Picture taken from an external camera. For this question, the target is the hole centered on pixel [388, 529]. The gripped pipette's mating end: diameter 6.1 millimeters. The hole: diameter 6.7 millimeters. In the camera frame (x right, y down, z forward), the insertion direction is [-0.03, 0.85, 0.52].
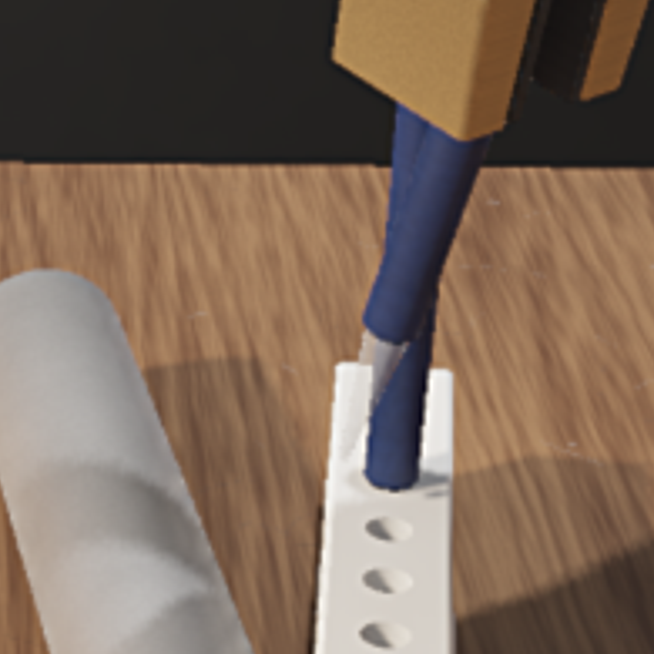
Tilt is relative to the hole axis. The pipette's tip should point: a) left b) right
b
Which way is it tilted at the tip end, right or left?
left
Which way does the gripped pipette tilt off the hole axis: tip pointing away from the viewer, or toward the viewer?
away
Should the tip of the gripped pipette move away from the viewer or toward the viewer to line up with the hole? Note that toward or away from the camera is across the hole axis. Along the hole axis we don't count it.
toward
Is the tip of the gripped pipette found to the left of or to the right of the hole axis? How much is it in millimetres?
7.1 mm left
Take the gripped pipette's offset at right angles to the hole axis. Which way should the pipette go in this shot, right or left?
It should go right.
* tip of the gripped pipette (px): (343, 458)
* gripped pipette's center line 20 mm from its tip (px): (386, 336)
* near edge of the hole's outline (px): (387, 541)
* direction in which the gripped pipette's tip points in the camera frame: [-0.23, 0.78, 0.59]
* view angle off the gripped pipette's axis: 59°
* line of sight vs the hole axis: 61°
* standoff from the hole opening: 9.1 mm
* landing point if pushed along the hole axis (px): (338, 515)
